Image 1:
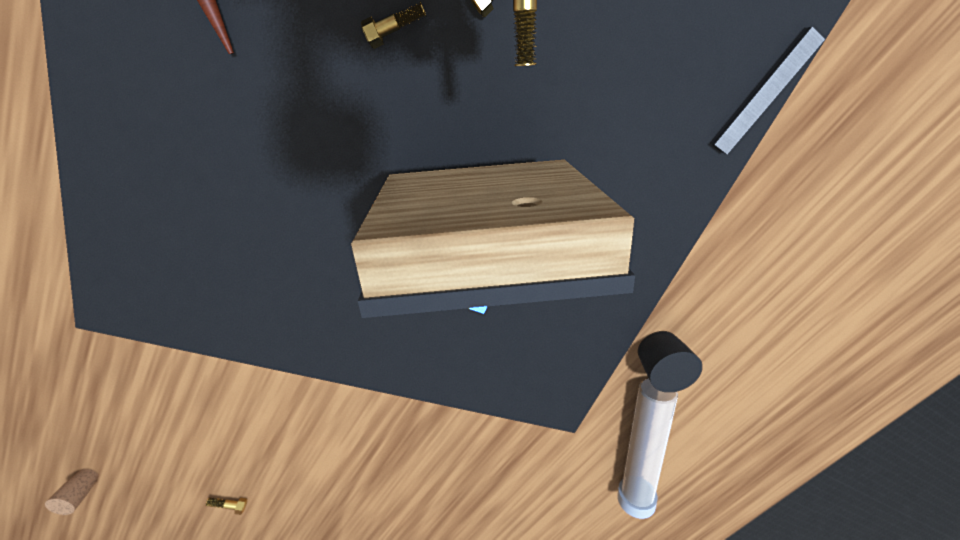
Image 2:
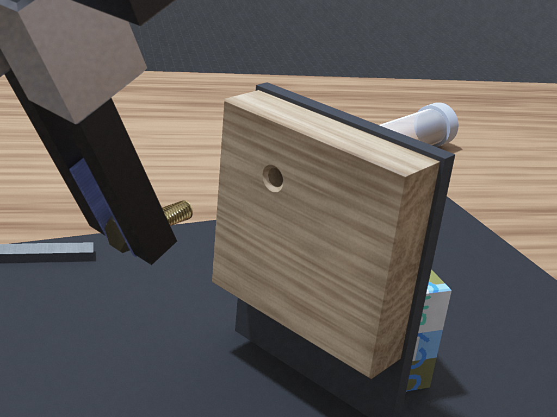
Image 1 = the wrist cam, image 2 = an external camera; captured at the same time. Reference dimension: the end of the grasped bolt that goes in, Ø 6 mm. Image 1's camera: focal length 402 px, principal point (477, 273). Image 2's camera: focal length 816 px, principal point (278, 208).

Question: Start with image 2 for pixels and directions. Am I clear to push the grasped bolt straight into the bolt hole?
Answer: Yes. It's lined up and straight, so push it straight in.
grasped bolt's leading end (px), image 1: (525, 65)
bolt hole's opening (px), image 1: (527, 202)
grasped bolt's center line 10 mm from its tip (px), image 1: (525, 20)
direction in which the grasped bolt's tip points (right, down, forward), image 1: [0.06, 0.88, 0.46]
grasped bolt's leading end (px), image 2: (186, 209)
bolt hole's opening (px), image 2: (272, 178)
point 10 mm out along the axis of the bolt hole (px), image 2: (251, 186)
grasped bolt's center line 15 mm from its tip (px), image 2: (146, 223)
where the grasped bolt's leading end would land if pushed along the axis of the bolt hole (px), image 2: (272, 178)
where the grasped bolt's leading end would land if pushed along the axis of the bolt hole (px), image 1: (527, 202)
